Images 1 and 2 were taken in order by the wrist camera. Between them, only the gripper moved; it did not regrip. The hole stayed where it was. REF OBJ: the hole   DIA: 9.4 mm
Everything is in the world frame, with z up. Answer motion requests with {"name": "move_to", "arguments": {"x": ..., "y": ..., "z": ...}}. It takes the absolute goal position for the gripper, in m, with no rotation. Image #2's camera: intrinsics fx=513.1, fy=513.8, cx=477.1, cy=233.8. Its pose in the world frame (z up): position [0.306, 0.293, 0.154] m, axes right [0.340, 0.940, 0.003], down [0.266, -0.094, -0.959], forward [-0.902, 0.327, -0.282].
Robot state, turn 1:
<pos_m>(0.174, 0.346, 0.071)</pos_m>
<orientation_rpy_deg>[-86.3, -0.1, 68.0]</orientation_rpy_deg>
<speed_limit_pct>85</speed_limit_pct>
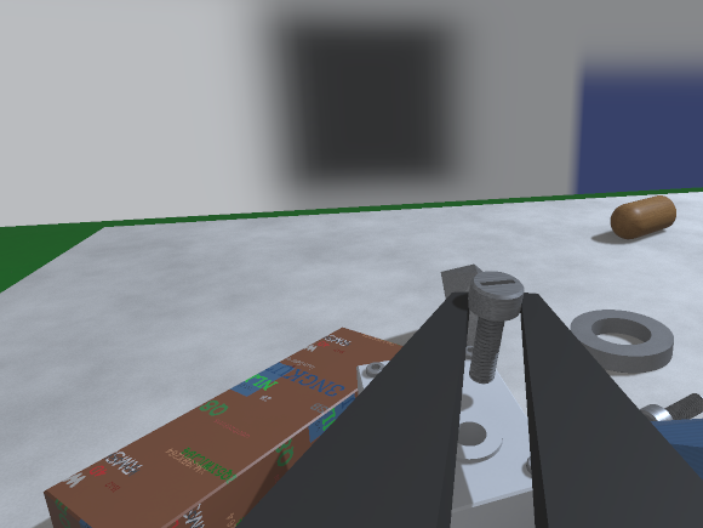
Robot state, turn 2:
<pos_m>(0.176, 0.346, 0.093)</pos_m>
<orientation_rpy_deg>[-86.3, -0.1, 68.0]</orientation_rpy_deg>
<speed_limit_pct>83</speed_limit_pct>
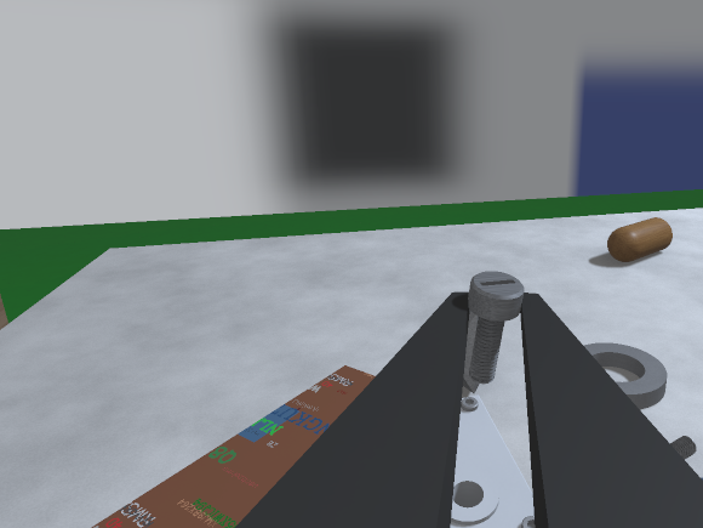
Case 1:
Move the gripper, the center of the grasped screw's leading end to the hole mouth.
{"name": "move_to", "arguments": {"x": 0.190, "y": 0.337, "z": 0.064}}
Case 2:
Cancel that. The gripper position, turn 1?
(0.174, 0.346, 0.071)
